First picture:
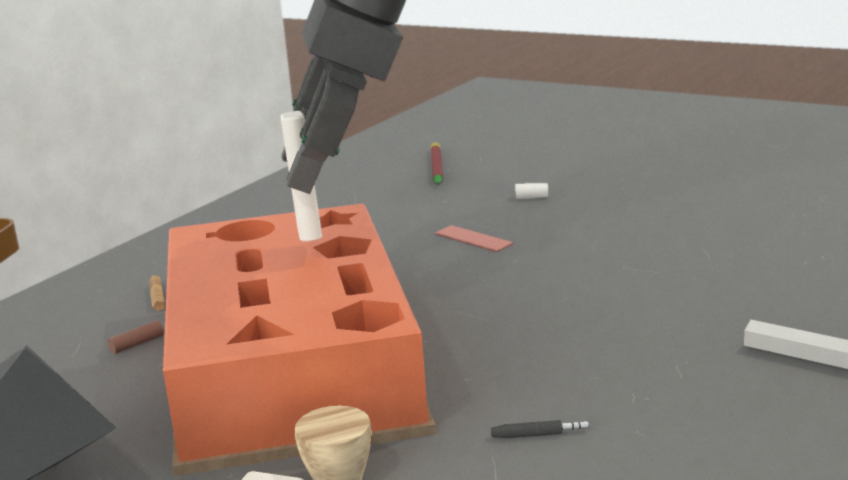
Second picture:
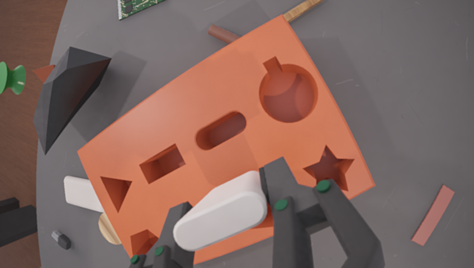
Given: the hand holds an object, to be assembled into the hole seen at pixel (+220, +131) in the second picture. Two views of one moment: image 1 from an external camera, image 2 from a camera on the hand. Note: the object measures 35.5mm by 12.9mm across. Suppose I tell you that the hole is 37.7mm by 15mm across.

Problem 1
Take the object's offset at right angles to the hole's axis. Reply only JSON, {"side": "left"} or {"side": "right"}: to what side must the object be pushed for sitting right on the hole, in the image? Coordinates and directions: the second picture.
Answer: {"side": "left"}
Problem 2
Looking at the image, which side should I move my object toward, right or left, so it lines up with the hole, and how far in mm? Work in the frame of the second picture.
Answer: Left, 14 mm
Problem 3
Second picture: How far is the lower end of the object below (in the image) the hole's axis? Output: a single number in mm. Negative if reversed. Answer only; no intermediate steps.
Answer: +35
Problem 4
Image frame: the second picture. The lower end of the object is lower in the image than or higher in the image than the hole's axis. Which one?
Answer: Lower
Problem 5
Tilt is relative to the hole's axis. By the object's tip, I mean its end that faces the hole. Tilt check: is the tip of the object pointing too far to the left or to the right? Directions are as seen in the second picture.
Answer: left
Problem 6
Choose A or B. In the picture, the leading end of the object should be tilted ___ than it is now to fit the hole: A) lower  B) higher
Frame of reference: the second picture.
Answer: B
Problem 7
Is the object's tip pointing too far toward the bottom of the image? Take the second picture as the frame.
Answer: Yes
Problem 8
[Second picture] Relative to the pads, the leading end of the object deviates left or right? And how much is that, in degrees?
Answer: Left, 9 degrees
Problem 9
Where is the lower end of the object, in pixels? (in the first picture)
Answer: (310, 235)
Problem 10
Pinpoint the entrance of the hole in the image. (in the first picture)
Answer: (249, 259)
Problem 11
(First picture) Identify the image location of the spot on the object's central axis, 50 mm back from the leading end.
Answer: (297, 152)
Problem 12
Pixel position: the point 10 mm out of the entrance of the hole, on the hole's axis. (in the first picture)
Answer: (247, 243)
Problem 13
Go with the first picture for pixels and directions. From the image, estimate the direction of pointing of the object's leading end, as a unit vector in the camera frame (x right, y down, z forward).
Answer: [0.12, 0.97, 0.23]
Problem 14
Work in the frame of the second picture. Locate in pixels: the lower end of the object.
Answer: (236, 189)
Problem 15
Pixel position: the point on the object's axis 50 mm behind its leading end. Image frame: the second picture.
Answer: (226, 208)
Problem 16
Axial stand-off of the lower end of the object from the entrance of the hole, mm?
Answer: 12 mm
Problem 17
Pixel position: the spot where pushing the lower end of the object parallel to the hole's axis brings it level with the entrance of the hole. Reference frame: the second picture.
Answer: (240, 184)
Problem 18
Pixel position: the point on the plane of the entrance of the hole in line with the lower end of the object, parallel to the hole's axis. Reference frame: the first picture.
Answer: (312, 254)
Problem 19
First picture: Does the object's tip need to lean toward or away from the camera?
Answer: It needs to lean away from the camera.
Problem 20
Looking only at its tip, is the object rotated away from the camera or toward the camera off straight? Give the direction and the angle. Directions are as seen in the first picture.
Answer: Toward the camera, 9°
